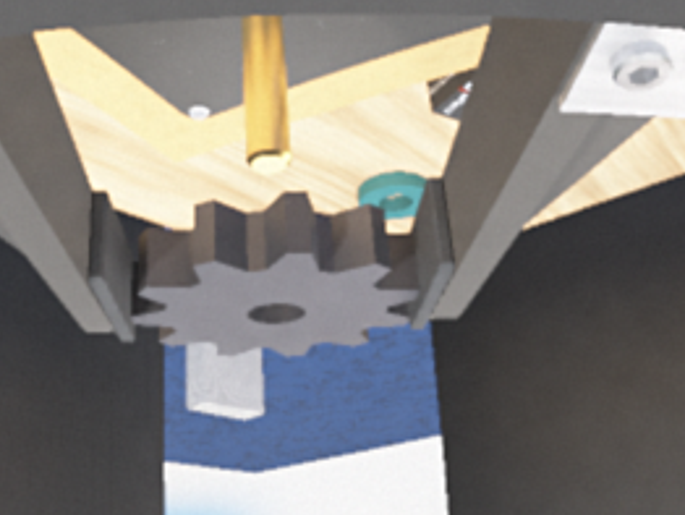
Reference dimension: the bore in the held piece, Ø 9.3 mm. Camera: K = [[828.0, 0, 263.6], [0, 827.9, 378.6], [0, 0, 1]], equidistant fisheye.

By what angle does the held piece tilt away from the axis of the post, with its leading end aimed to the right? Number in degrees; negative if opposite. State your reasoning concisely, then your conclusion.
Leading end at (273, 259)
10 mm back along its center line: (276, 316)
If it were straight, that would be at (276, 316)
The difference has a component of 0.0 px to the right
At about 6.34 px/mm, that's 0.0 / 6.34 = 0.0 mm
Its tail end leans asin(0.0 / 10) = 0° that way
Answer: 0

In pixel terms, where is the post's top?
(269, 165)

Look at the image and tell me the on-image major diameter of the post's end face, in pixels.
34

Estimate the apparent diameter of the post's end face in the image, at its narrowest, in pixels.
17

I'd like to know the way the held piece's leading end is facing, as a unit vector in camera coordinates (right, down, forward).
[-0.04, -0.96, 0.27]

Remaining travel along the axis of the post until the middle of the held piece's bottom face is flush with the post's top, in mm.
17.2 mm

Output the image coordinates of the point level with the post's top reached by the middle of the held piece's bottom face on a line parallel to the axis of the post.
(269, 167)

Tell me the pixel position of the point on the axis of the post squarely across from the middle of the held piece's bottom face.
(273, 256)

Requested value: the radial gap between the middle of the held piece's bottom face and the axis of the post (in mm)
0.8
